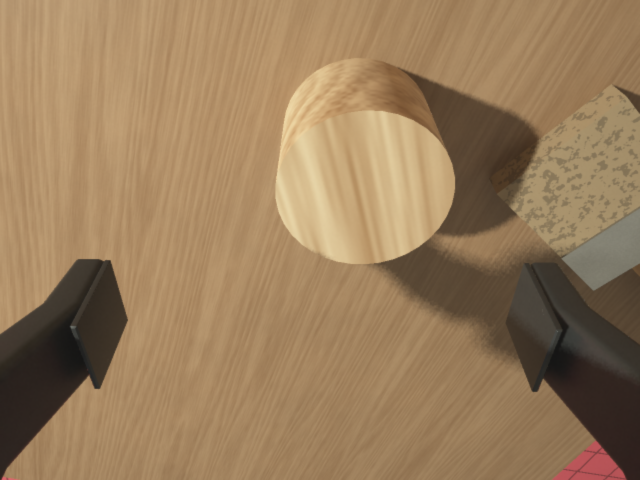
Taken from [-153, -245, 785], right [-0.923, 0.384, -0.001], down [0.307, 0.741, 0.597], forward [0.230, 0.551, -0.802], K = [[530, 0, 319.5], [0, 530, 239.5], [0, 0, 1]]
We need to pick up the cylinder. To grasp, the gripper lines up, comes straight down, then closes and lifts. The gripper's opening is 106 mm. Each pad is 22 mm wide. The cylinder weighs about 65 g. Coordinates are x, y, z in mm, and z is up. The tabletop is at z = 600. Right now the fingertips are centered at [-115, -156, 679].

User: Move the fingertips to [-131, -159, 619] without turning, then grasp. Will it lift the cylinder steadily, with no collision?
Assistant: Yes.

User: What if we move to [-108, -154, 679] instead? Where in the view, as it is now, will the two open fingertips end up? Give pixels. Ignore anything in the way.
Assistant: [102, 302] and [489, 305]

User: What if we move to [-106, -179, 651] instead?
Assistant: [77, 179] and [441, 182]

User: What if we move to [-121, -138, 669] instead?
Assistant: [180, 303] and [532, 306]
